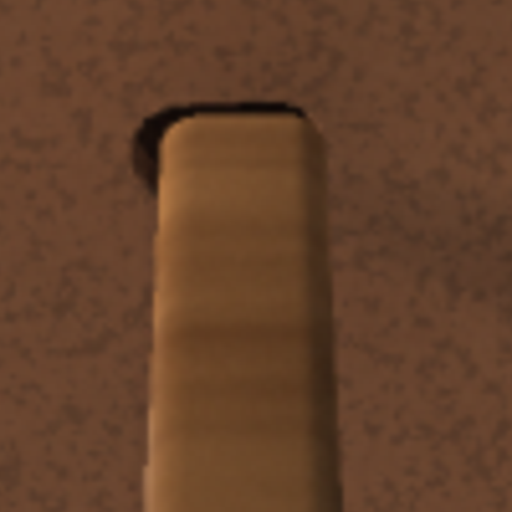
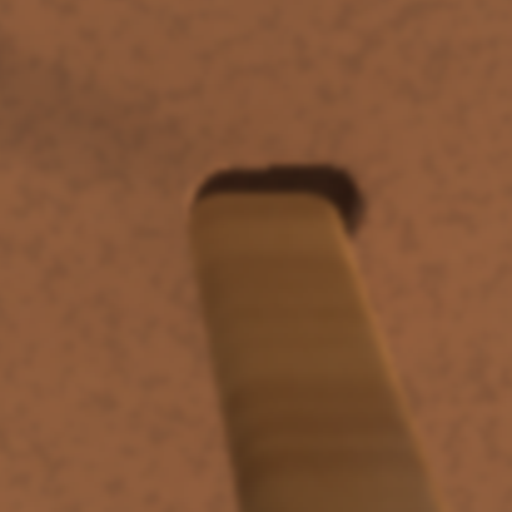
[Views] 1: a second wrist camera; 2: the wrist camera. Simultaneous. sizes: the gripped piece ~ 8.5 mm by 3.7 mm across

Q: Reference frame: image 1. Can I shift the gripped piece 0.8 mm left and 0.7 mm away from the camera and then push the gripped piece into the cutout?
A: No. Turn the gripped piece 3° counterclockwise, as seen from its back end. Then make that move, and guide it straight in.
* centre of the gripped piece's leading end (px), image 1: [243, 150]
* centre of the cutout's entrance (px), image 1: [227, 151]
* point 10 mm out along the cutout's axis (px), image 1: [226, 237]
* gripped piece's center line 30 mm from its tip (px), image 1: [243, 436]
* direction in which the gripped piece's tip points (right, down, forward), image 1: [0.02, -0.64, 0.77]
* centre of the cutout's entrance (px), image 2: [276, 209]
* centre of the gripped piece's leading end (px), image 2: [263, 227]
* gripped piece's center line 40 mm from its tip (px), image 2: [321, 437]
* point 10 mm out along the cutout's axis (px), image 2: [289, 252]
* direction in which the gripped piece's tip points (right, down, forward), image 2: [-0.04, -0.34, 0.94]
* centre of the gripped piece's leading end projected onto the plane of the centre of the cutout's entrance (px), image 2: [261, 221]
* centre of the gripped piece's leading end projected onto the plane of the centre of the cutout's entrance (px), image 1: [243, 138]
